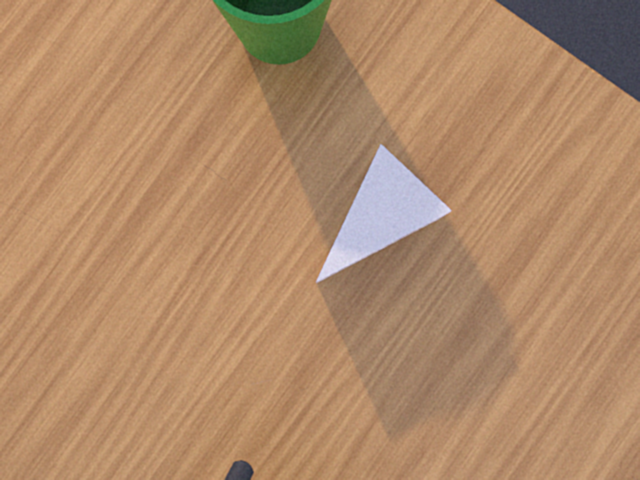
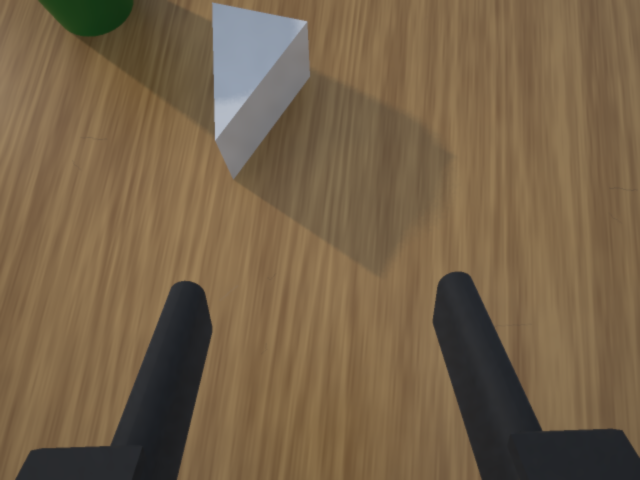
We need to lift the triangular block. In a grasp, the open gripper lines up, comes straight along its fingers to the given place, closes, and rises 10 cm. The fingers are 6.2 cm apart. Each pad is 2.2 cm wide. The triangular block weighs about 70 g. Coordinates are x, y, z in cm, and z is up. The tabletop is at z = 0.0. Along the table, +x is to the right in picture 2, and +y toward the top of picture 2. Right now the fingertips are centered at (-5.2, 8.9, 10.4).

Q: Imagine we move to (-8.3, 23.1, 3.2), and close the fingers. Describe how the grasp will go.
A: It's held firmly, and lifts cleanly.

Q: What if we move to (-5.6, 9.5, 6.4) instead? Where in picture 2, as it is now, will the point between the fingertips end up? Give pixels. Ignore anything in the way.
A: (310, 301)

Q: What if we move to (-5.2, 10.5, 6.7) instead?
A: (322, 274)
